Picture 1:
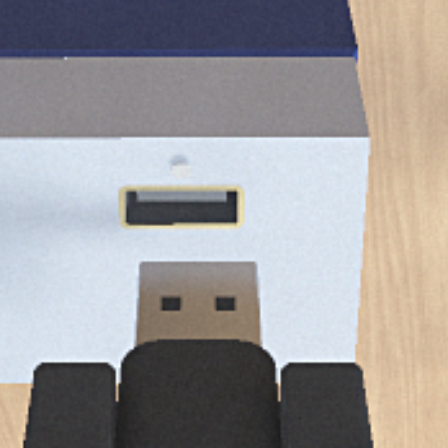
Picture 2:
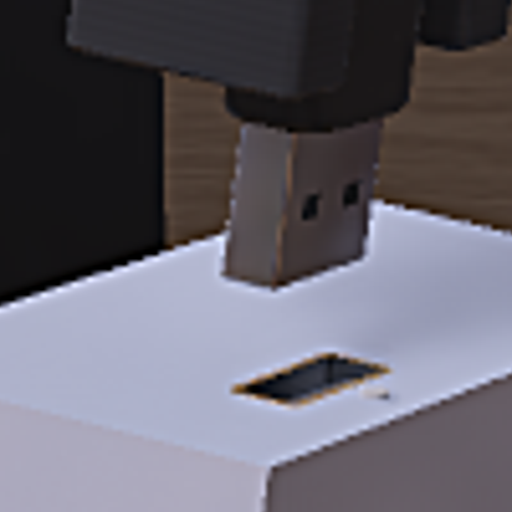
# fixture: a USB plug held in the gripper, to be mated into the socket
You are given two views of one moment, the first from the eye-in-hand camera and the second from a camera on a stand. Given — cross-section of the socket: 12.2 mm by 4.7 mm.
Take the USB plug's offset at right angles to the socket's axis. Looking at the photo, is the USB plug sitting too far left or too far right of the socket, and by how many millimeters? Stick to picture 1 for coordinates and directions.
Too far right, 1.8 mm
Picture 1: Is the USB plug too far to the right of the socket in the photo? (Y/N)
Y
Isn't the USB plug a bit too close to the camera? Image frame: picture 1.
No
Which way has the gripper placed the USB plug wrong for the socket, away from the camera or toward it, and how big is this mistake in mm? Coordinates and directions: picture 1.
Away from the camera, 1.7 mm.
